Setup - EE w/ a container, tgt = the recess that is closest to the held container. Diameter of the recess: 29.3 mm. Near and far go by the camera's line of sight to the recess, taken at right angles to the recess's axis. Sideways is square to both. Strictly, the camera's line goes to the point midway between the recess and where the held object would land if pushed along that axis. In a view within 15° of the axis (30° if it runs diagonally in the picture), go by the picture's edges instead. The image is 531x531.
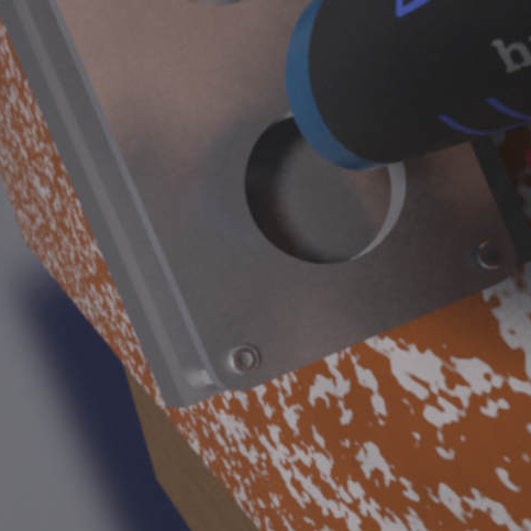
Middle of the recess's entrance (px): x=325, y=183
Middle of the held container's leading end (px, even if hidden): x=352, y=81
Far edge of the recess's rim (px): x=388, y=133
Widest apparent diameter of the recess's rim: 161 px
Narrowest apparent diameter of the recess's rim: 160 px
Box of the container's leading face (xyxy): [287, 0, 412, 160]
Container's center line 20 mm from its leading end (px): x=482, y=19
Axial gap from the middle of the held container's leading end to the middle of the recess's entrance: 16 mm
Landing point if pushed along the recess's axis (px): x=301, y=128

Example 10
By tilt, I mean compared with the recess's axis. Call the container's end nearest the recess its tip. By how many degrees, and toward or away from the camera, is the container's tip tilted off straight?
8 degrees, toward the camera.

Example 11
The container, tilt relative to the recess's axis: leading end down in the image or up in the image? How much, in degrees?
Up, 14 degrees
